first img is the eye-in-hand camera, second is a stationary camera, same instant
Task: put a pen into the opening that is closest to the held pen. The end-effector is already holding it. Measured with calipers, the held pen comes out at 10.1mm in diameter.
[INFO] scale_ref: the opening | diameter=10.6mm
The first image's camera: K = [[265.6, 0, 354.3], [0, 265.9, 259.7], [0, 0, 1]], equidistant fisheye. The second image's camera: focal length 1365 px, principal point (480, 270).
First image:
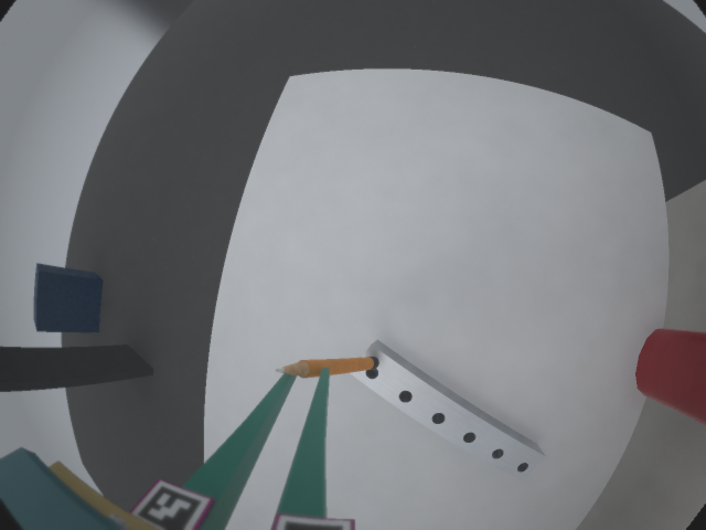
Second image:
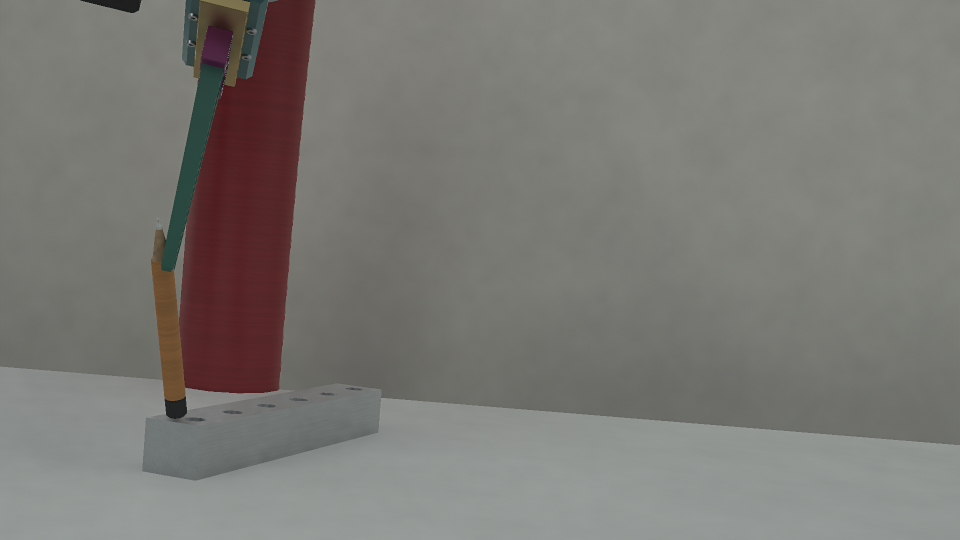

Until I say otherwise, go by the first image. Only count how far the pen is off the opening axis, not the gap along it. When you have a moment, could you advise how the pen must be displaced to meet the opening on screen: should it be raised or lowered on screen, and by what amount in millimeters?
Lowered, 8.9 mm
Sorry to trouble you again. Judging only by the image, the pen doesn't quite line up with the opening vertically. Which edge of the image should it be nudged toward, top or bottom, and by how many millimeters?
Bottom, 8.9 mm
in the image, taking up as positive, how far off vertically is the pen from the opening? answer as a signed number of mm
+8.9 mm
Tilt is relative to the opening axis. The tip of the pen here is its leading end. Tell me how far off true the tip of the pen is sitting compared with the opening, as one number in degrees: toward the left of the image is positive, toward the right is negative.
-16°
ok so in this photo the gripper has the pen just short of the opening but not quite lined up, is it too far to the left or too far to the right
too far to the right
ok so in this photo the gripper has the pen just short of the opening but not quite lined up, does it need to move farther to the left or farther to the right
farther to the left
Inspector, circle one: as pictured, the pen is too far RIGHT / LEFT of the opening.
Right
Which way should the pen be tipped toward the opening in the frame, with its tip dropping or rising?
rising
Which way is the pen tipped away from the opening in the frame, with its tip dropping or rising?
dropping
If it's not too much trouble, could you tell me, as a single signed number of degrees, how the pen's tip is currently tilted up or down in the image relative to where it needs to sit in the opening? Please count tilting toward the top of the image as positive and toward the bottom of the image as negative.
-9°
